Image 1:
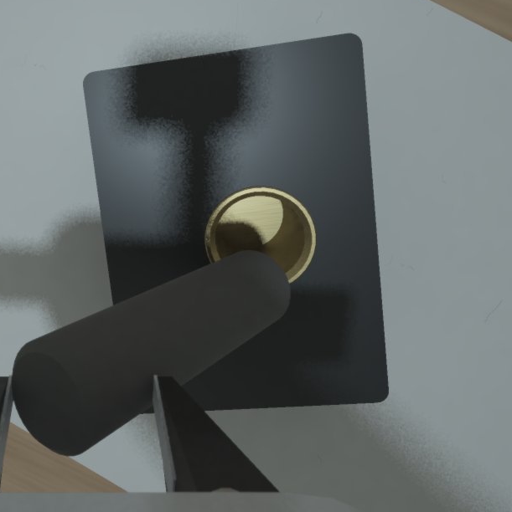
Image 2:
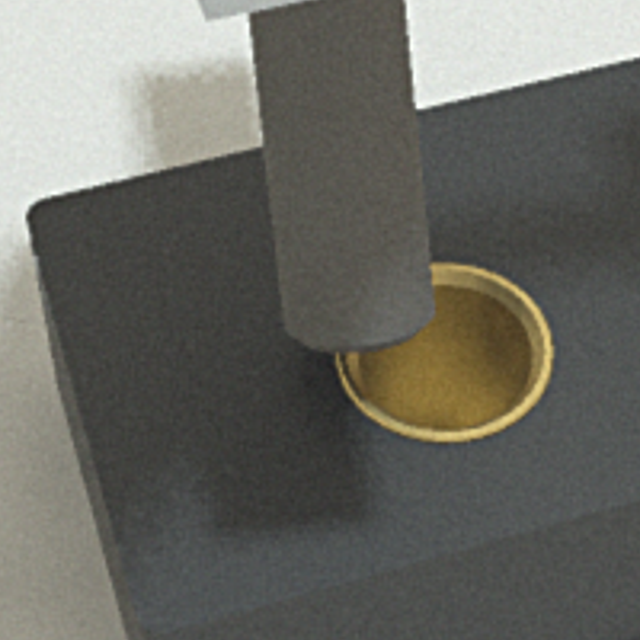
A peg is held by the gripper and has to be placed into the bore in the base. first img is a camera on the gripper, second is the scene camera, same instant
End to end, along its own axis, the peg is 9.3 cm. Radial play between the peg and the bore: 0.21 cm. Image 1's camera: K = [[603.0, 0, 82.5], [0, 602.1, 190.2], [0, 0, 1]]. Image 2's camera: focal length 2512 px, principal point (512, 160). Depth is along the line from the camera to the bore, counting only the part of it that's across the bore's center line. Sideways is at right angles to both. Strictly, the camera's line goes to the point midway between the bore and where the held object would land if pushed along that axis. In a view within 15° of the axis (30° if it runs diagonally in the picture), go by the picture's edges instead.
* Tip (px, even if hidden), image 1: (256, 286)
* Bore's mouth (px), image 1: (260, 240)
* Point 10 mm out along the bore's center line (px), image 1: (264, 247)
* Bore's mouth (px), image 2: (445, 348)
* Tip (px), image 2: (361, 328)
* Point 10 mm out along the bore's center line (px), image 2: (446, 311)
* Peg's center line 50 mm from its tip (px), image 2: (328, 20)
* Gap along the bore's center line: 6.5 mm
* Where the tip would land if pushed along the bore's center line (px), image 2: (361, 352)
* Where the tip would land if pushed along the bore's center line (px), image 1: (253, 279)

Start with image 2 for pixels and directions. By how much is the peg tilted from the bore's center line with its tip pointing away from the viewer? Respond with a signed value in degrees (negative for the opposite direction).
-31

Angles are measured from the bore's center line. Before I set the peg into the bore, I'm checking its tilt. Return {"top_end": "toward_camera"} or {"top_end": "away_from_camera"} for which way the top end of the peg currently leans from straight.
{"top_end": "away_from_camera"}

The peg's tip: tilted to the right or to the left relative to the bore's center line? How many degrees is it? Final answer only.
Right, 5°

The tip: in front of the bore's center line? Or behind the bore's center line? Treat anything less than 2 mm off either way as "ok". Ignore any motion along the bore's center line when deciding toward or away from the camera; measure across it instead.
ok

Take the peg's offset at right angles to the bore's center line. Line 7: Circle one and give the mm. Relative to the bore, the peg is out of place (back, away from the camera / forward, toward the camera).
Forward, toward the camera, 0.7 mm
